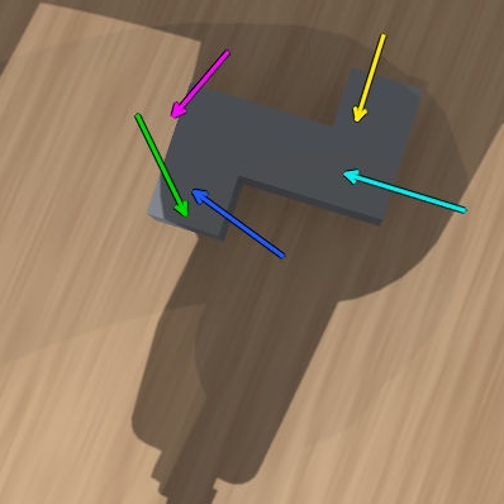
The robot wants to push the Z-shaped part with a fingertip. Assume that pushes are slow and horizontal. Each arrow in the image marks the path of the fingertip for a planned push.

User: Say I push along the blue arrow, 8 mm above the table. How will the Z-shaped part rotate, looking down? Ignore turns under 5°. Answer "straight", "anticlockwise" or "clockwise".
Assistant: clockwise

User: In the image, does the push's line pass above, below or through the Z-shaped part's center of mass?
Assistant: Below it

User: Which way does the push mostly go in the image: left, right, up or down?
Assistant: left

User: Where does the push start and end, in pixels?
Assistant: From (282, 255) to (194, 191)
